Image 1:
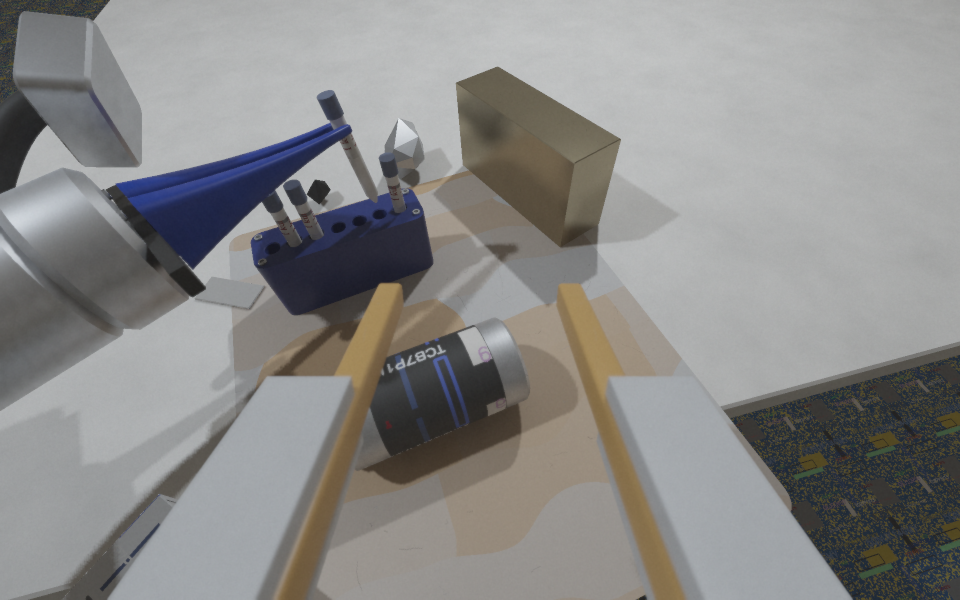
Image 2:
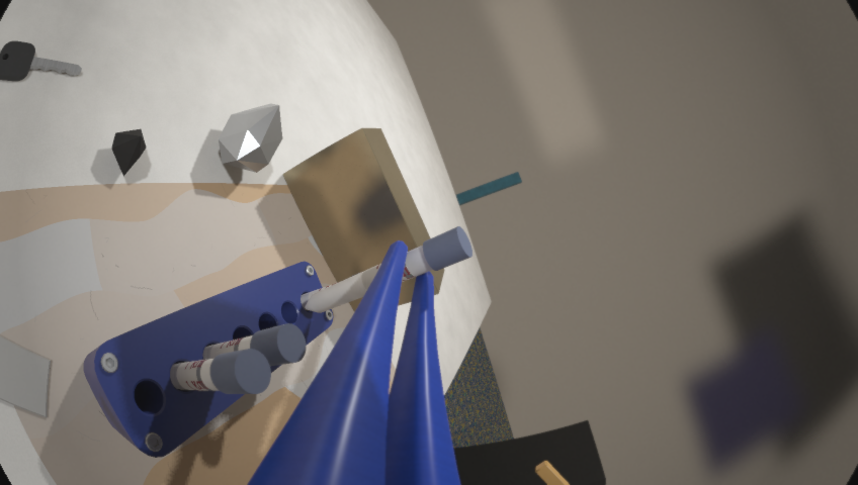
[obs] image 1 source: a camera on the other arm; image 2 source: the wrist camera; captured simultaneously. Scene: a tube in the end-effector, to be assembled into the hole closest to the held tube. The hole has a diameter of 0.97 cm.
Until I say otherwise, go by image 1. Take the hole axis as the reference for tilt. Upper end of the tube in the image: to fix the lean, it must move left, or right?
right
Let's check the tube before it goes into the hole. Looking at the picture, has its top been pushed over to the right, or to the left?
Left
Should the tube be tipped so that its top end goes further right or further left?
right
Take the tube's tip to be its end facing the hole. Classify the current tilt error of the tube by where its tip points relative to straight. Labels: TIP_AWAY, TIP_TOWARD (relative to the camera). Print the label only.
TIP_TOWARD
